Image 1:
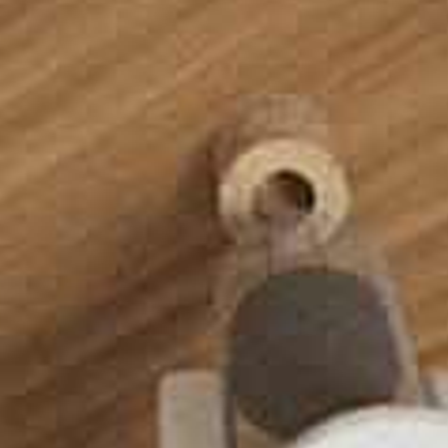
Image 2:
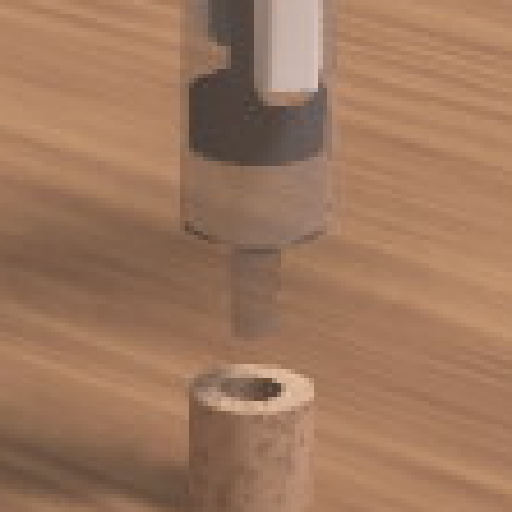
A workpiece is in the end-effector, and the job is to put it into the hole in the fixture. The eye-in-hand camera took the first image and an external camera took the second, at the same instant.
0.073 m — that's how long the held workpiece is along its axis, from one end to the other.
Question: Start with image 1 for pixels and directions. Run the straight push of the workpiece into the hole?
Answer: Yes. It's lined up and straight, so slide it straight in.
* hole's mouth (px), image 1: (283, 200)
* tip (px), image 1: (288, 227)
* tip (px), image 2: (252, 332)
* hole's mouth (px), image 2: (251, 388)
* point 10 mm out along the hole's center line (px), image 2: (253, 303)
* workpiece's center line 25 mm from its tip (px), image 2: (257, 114)
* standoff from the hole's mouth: 7 mm
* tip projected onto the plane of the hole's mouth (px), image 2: (251, 388)
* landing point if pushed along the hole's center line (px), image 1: (283, 200)
